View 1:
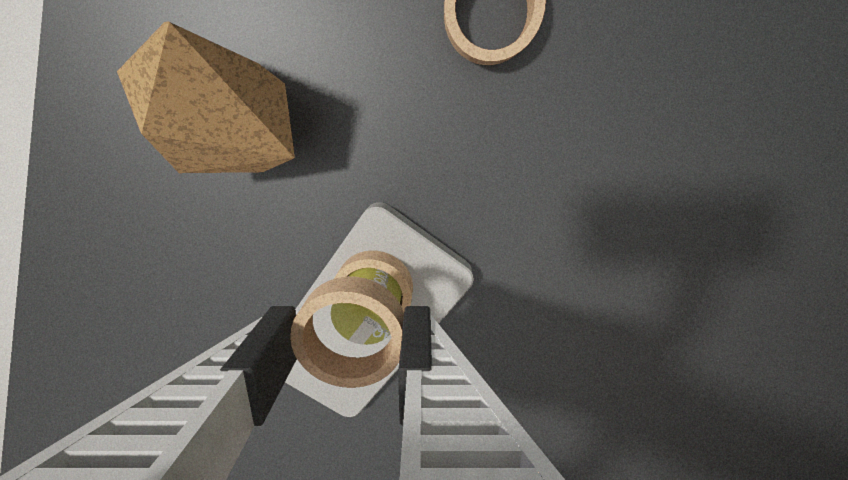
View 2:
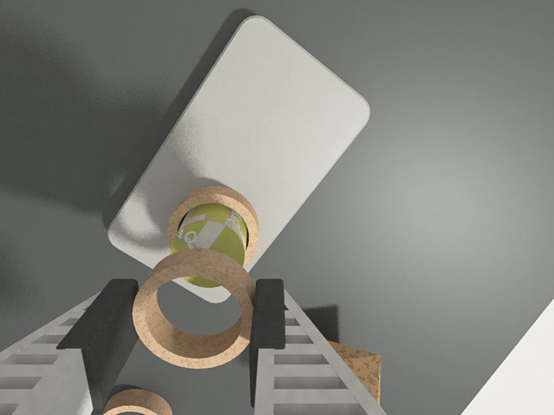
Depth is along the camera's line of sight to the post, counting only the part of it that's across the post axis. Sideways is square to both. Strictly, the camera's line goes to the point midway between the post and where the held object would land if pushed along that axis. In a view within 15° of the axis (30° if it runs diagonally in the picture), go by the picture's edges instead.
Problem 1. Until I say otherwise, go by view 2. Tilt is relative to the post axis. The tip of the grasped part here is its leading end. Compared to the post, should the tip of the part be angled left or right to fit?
Left.

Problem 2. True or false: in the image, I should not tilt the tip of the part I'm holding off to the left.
False

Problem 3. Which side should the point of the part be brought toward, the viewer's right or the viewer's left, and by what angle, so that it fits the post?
The viewer's left, 2.2°

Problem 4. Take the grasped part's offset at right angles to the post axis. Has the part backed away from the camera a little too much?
Yes
